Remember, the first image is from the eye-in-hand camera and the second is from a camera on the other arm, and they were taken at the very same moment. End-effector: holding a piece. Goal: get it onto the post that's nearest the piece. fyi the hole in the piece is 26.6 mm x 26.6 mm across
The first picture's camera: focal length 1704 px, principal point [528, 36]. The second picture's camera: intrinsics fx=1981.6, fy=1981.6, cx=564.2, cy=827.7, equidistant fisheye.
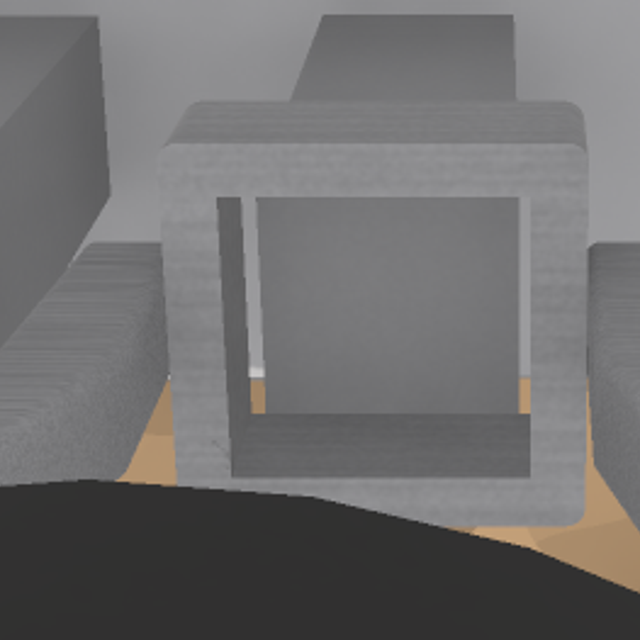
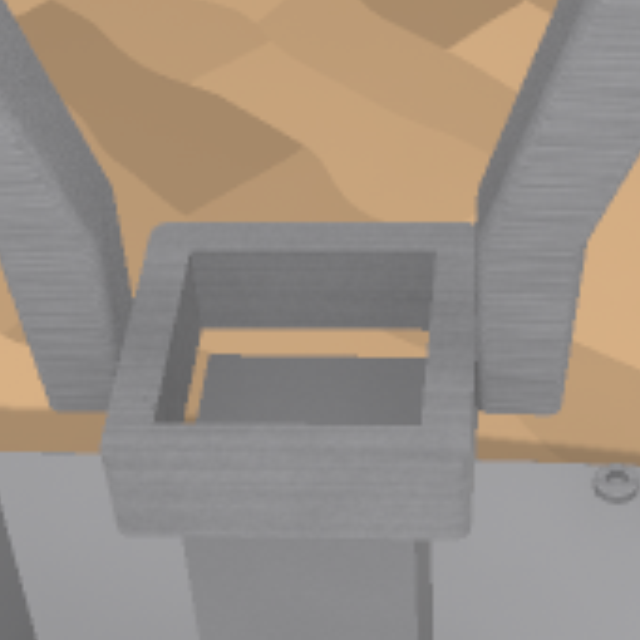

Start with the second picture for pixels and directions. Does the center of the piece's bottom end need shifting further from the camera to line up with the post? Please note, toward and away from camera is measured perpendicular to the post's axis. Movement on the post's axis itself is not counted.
no

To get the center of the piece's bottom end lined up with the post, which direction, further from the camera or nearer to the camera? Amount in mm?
3 mm nearer

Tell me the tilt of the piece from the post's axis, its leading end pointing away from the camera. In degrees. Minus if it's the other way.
0

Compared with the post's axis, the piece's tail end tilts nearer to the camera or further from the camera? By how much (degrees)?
0°

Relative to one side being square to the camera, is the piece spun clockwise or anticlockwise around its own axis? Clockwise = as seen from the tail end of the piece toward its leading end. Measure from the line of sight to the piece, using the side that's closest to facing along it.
clockwise

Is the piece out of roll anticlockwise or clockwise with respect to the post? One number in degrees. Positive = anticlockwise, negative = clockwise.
0

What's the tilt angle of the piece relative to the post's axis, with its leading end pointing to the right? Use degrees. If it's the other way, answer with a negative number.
1

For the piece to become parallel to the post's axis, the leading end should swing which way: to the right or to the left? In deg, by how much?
1° left
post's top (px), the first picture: [390, 309]
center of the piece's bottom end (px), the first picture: [388, 285]
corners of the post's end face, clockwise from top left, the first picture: [255, 189], [519, 187], [519, 425], [266, 427]
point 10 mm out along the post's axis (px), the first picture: [383, 358]
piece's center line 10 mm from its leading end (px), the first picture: [379, 332]
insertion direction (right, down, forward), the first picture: [-0.02, -0.27, 0.96]
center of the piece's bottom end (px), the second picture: [307, 412]
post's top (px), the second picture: [306, 433]
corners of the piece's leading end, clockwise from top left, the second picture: [165, 300], [484, 302], [470, 542], [114, 538]
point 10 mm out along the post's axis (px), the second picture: [301, 365]
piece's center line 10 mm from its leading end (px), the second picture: [300, 344]
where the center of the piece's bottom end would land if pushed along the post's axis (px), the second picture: [308, 416]
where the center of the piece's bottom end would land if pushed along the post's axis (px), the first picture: [388, 283]

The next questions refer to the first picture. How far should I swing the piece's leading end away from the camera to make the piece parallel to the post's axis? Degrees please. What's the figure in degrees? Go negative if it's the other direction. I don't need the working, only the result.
0
